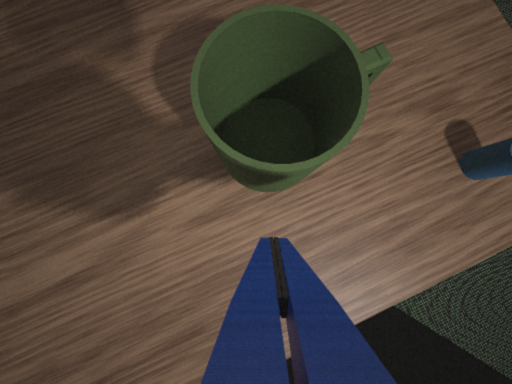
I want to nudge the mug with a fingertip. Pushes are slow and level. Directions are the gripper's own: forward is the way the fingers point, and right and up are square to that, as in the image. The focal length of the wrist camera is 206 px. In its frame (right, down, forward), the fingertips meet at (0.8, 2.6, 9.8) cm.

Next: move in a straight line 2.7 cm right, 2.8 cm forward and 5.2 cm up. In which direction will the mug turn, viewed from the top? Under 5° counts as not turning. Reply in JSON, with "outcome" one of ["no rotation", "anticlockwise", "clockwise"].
{"outcome": "anticlockwise"}

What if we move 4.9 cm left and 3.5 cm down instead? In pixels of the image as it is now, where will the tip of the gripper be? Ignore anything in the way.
(177, 298)

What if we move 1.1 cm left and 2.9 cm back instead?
(249, 296)

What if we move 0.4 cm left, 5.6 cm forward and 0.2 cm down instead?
(260, 201)

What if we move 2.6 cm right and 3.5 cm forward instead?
(309, 212)

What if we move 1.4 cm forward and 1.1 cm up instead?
(272, 211)

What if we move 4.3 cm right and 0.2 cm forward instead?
(360, 243)

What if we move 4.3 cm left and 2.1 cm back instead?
(163, 278)
